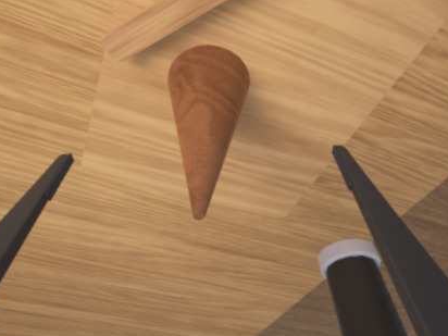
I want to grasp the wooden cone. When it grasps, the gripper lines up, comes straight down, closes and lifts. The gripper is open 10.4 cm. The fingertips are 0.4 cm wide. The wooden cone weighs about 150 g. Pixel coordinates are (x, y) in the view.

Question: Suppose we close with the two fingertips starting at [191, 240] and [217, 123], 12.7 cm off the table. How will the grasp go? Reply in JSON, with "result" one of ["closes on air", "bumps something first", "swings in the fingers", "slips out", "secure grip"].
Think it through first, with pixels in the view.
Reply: Way in: clear.
The fingers overlap it by 1.6 cm from their tips.
Width at the pads: 1.4 cm
Once gripped, the pads press on it about 15° from head-on.
Weight: about 150 g
Center of mass: [207, 106], 0.1 cm horizontally from the middle of where it's gripped
The pads can hold that.
Answer: {"result": "secure grip"}
